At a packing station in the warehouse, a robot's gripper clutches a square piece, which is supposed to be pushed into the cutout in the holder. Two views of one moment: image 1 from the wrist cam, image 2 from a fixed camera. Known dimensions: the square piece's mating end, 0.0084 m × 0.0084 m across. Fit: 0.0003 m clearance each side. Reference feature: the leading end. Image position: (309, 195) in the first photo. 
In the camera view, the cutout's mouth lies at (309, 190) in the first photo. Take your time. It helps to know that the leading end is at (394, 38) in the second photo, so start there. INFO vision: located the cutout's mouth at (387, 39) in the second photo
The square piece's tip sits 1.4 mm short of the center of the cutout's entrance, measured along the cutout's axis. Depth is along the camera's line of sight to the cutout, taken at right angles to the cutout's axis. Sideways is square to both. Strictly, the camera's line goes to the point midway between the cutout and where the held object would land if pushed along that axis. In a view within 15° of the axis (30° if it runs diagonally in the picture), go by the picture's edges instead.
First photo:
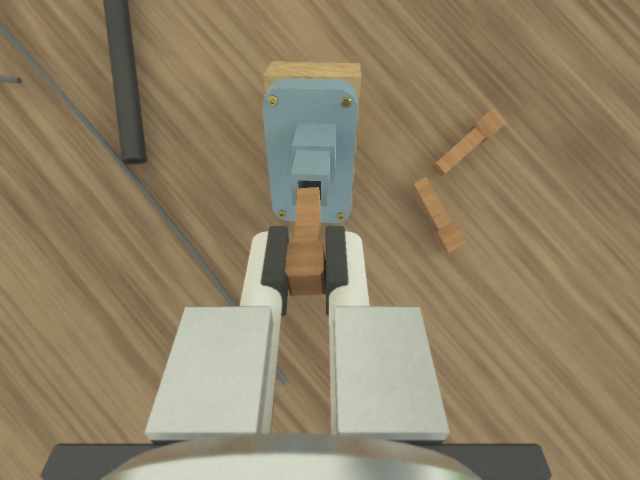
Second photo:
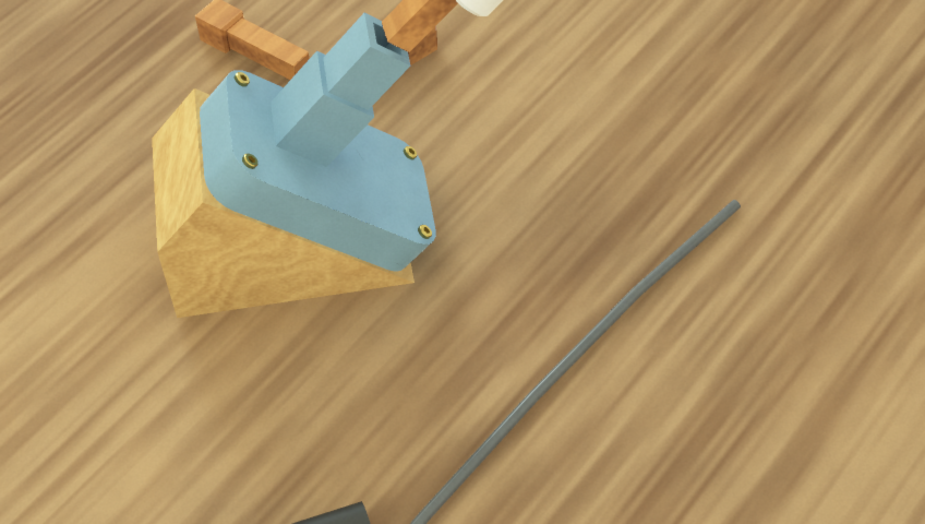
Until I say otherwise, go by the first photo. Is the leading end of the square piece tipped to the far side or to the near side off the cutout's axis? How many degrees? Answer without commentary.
near side, 4°
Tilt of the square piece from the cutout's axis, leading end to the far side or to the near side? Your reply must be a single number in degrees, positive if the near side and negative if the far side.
+4
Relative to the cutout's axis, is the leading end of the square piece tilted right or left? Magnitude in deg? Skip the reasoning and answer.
left, 4°
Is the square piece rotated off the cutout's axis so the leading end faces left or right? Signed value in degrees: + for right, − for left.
-4
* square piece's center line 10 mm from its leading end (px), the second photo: (417, 15)
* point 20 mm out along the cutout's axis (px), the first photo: (304, 220)
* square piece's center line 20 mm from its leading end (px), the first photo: (308, 229)
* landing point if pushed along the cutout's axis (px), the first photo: (309, 193)
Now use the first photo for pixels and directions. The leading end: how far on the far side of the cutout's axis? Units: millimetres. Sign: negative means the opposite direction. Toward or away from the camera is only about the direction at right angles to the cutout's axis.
+1.5
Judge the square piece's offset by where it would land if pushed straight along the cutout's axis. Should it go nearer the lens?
Yes
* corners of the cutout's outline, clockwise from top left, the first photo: (298, 180), (320, 181), (320, 200), (298, 199)
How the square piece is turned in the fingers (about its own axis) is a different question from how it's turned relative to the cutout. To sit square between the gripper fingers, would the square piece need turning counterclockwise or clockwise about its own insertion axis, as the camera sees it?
Clockwise
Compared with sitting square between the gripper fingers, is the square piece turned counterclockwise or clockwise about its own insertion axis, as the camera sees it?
Counterclockwise
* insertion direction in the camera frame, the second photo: [-0.62, 0.57, 0.54]
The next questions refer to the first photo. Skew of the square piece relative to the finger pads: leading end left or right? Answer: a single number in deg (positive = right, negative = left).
0
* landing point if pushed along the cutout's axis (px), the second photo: (391, 41)
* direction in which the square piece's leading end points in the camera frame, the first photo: [0.00, -0.70, 0.72]
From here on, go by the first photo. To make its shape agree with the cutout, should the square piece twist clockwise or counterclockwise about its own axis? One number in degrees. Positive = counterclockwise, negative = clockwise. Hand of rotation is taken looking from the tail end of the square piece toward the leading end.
-5
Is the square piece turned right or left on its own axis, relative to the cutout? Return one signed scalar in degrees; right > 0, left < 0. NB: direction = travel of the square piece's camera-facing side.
-5
